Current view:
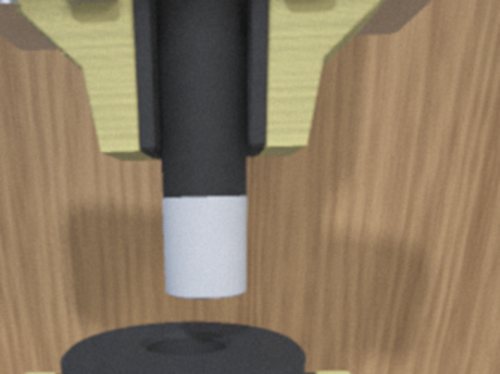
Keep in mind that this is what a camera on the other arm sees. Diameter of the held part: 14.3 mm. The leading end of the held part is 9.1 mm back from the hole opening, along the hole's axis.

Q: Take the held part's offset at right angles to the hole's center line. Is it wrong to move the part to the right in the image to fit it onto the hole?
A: Yes
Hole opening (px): [186, 342]
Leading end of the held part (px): [205, 292]
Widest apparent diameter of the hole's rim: 81 px
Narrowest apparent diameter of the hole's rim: 21 px
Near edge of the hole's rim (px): [185, 353]
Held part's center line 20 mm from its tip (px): [204, 174]
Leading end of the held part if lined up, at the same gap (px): [184, 293]
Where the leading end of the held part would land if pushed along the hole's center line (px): [206, 341]
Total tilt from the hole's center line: 0°
